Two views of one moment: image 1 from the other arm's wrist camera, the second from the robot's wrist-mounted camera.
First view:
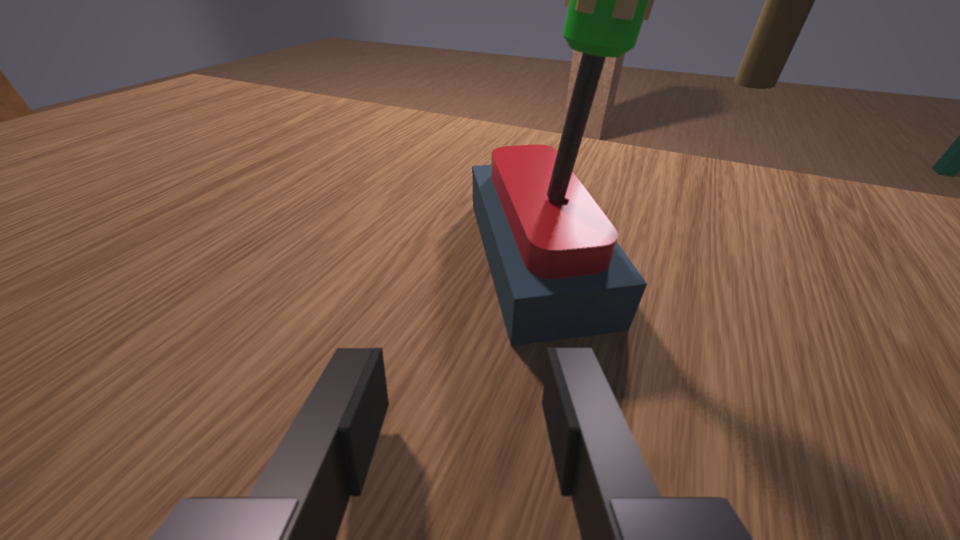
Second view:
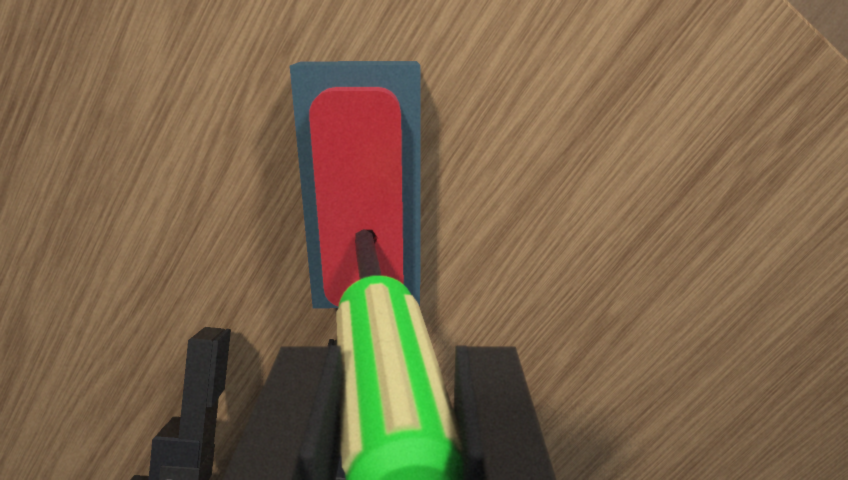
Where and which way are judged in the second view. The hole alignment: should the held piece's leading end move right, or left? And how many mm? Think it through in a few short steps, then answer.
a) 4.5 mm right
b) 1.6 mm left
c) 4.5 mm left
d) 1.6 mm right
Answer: Tip at [363, 237], hole at [367, 238]
Gap along the axis ≈ 0.6 mm
Pushed straight in, it lands at [363, 236]
Its miss has a component of 4.0 px left
Scale that way ≈ 2.55 px/mm
Offset = 4.0 / 2.55 = 1.6 mm
Answer: d
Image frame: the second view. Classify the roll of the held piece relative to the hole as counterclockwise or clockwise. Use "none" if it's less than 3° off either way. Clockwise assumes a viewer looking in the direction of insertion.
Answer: counterclockwise
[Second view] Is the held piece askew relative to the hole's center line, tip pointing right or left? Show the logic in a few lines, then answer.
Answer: Tip at [363, 237]
50 mm back along its center line: [374, 300]
If it were straight, that would be at [355, 300]
The difference has a component of 19.1 px right
At about 3.33 px/mm, that's 19.1 / 3.33 = 5.7 mm
Its back end leans asin(5.7 / 50) = 7° that way, so its tip points left
Answer: left
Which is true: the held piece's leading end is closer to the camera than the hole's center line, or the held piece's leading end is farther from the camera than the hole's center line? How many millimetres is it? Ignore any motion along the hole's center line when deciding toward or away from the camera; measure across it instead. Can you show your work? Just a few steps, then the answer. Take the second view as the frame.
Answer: The second view: tip at [363, 237], hole at [367, 238]
The first view: tip at [555, 198], hole at [559, 200]
Let g be the gap along the axis, d the offset away from the second view's camera, and s the offset to the right in the second view
s ≈ -1.6 mm
In the second view it looks -0.3 mm out along the axis: 0.39 g + 0.92 d + 0.01 s = -0.3
In the first view it looks 0.7 mm out along the axis: 0.87 g - 0.48 d + 0.12 s = 0.7
Solving: g = 0.7 mm, d = -0.6 mm
Answer: closer, 0.6 mm
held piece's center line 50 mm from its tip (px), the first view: [593, 58]
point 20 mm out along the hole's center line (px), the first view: [566, 152]
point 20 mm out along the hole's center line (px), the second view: [365, 260]
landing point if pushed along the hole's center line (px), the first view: [554, 199]
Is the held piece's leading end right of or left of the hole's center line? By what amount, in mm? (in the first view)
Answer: left, 1.7 mm
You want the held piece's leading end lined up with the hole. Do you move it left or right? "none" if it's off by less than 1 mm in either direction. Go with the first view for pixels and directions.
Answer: right
